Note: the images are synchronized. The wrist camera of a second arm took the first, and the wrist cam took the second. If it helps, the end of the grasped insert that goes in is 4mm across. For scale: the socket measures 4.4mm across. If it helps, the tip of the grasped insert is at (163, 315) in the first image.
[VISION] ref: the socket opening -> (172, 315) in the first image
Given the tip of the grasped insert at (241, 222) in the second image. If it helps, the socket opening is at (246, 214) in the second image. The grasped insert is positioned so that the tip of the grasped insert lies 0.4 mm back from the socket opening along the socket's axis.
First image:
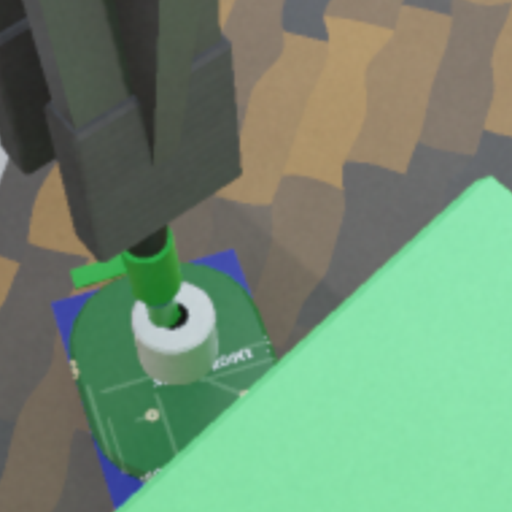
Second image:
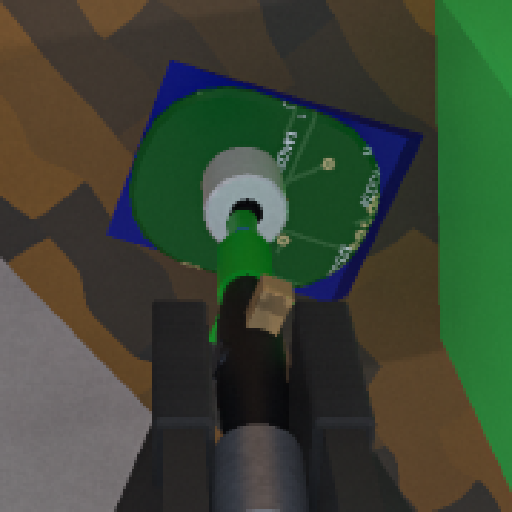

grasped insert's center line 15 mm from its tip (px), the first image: (148, 252)
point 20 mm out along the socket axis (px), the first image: (158, 229)
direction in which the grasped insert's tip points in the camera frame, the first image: [0.08, 0.49, 0.87]
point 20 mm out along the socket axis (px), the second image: (256, 292)
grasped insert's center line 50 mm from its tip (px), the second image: (257, 464)
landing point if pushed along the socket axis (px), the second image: (241, 221)
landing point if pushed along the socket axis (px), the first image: (164, 316)
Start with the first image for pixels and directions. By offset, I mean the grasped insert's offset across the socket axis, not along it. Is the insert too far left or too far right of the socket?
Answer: left
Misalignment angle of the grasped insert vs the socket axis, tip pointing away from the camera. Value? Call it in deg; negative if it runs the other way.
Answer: -1
